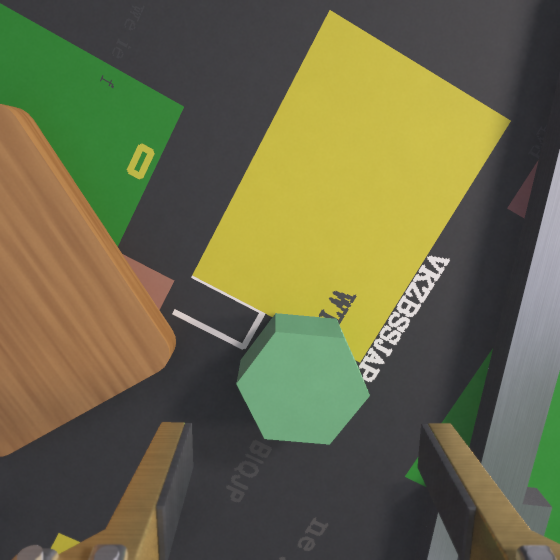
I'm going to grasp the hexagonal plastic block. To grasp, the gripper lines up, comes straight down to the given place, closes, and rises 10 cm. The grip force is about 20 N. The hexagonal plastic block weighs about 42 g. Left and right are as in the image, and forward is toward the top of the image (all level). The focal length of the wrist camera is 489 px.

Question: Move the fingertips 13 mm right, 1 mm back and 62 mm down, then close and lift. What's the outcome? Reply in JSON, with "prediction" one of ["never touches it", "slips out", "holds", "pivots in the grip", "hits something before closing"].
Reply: {"prediction": "hits something before closing"}

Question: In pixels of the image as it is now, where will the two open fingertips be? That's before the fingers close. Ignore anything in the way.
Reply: (246, 367) and (409, 368)
